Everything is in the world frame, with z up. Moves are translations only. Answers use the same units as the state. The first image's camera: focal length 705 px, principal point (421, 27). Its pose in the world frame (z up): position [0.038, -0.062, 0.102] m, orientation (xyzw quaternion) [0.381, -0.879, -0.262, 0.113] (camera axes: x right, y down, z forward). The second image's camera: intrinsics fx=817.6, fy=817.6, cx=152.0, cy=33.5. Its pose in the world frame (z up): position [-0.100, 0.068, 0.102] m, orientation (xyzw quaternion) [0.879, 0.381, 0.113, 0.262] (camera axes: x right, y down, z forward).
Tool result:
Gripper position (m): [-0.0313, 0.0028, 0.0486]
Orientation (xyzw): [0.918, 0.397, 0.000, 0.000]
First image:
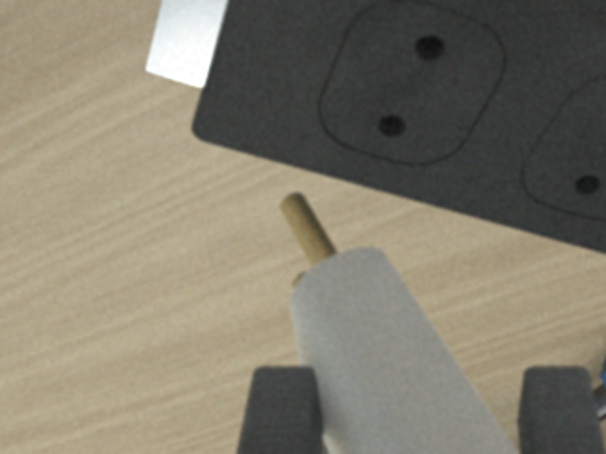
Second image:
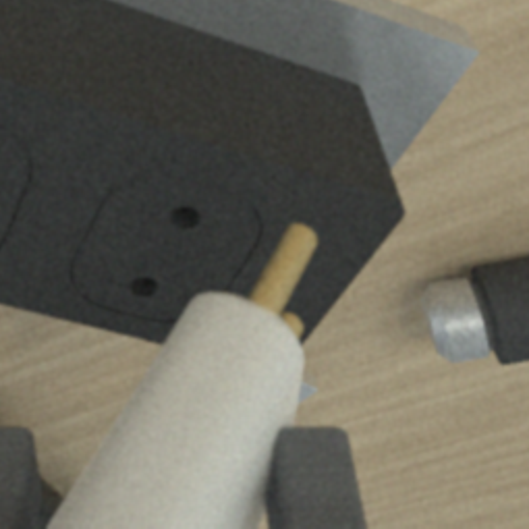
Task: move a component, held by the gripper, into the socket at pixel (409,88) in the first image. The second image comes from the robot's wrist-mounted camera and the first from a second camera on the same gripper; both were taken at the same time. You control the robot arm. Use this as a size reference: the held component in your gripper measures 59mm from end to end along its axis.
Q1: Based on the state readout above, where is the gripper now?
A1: [-0.0313, 0.0028, 0.0486]
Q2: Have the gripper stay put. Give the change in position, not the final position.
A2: [0.0000, 0.0000, 0.0000]
